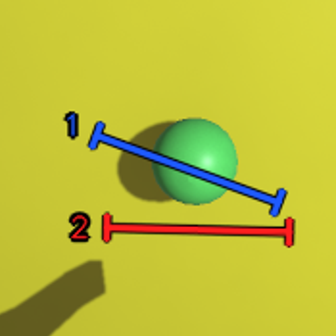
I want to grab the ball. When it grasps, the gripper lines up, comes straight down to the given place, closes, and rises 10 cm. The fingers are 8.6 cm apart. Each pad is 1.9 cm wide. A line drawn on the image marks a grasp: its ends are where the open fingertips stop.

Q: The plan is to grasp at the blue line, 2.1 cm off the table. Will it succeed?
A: Yes.
